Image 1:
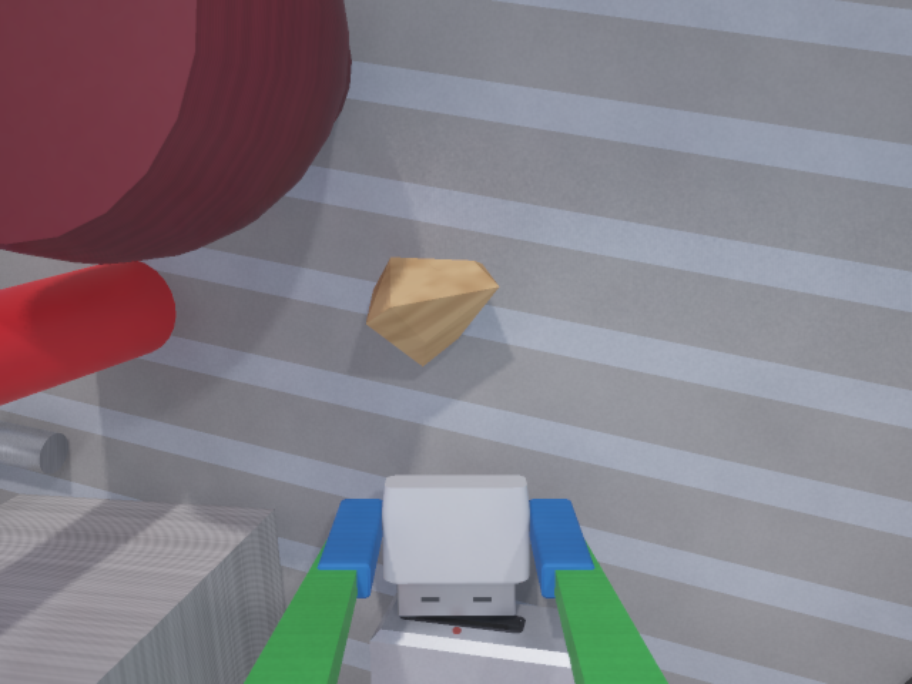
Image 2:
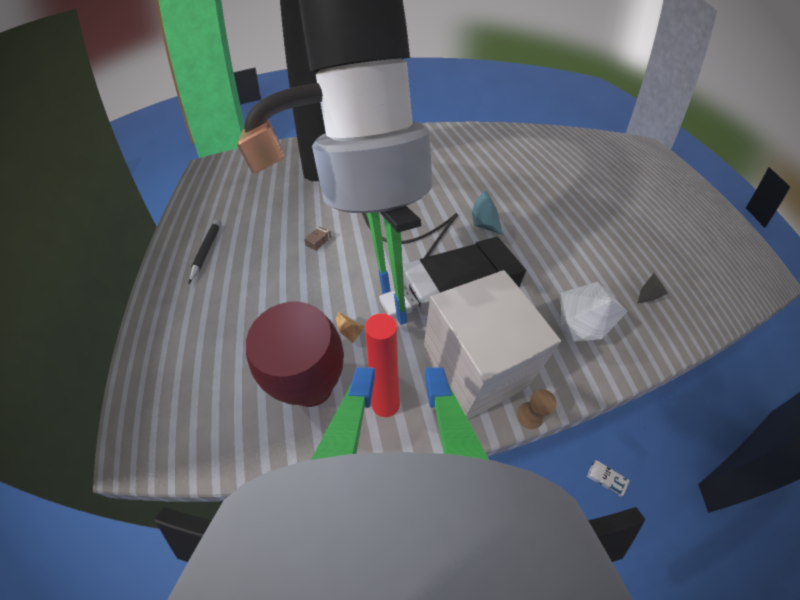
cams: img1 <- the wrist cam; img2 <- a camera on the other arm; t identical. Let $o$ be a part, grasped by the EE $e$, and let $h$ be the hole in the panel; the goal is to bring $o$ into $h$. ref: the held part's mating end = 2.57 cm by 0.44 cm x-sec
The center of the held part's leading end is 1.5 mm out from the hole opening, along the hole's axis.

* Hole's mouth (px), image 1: (461, 617)
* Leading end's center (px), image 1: (456, 611)
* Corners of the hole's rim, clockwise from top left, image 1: (408, 605), (521, 619), (518, 631), (402, 616)
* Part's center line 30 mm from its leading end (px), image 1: (455, 482)
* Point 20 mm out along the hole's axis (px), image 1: (461, 535)
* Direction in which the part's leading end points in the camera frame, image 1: [0.00, 0.98, 0.19]
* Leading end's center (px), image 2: (413, 297)
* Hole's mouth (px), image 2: (414, 295)
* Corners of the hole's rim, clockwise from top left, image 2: (409, 284), (420, 303), (420, 307), (409, 287)
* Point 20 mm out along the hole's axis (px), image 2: (395, 301)
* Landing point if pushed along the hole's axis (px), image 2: (415, 296)
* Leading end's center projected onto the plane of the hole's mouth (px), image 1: (456, 617)
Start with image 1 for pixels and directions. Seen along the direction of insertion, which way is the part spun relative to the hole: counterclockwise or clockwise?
It's spun counterclockwise.
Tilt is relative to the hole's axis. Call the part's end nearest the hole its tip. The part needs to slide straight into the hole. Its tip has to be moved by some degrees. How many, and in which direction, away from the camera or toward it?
2 degrees, away from the camera.
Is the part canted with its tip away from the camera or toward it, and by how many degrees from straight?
Tip toward the camera, 2°
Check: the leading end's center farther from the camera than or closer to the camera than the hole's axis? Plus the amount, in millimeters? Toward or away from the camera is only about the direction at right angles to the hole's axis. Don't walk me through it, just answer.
Farther, 0.3 mm
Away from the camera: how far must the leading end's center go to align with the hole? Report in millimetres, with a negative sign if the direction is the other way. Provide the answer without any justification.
-0.3
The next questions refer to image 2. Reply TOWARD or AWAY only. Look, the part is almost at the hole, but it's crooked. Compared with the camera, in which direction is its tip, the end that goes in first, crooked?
TOWARD
